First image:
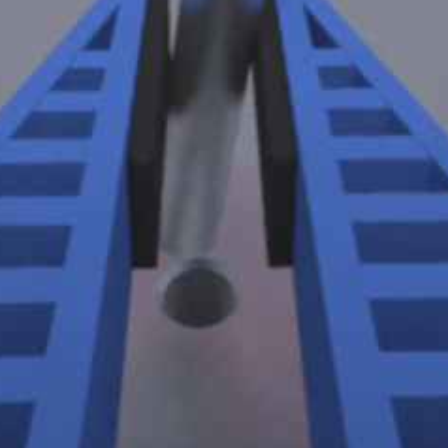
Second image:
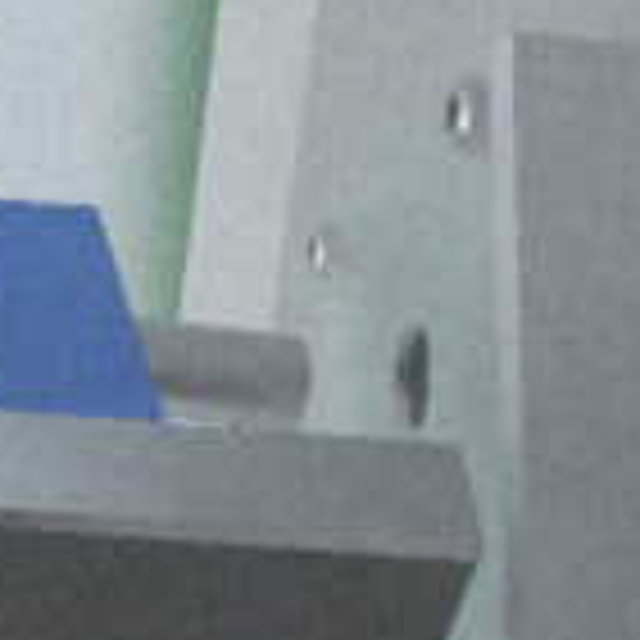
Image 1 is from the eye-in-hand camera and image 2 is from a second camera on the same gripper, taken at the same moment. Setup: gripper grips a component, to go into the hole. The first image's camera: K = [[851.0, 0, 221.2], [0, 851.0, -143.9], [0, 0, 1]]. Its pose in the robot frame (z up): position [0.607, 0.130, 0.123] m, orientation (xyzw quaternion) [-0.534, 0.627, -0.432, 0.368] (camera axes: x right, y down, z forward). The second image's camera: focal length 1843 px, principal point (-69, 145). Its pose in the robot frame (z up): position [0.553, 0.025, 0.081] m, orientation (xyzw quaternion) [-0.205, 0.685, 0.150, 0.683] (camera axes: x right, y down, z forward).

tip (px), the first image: (183, 227)
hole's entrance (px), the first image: (198, 292)
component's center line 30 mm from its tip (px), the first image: (216, 29)
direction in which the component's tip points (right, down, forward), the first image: [-0.14, 0.90, 0.42]
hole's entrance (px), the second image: (411, 378)
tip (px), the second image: (291, 383)
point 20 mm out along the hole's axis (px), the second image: (189, 361)
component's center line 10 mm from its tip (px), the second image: (186, 370)
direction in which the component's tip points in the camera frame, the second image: [0.98, 0.14, 0.17]
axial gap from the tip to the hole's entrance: 0.010 m
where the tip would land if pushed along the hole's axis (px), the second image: (406, 392)
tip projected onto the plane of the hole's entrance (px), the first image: (184, 292)

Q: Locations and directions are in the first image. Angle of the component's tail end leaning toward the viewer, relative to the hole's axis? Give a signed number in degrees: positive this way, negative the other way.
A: 5

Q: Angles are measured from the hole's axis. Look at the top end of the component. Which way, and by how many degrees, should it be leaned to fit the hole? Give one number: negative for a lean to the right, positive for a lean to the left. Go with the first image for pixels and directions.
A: +8°

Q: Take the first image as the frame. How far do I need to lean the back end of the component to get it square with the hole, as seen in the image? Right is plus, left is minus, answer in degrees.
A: -8°

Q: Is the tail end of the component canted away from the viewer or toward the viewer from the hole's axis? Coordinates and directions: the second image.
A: toward

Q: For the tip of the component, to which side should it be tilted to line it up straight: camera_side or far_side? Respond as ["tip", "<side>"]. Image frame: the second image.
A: ["tip", "camera_side"]

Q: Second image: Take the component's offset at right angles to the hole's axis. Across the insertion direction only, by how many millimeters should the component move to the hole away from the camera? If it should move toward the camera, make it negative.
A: -1 mm

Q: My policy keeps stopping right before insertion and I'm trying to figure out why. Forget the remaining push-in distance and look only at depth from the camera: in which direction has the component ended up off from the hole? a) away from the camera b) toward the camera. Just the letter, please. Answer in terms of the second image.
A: a
